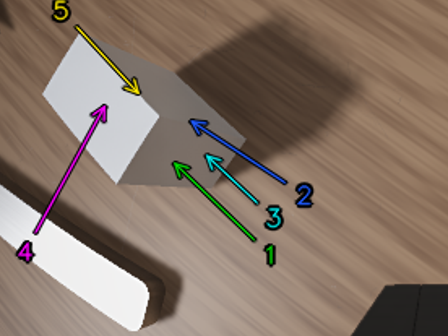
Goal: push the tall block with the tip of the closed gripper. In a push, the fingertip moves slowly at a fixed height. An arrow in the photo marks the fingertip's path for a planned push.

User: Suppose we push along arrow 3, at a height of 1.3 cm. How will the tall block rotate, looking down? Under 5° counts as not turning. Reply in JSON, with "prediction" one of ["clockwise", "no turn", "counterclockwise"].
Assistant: {"prediction": "no turn"}
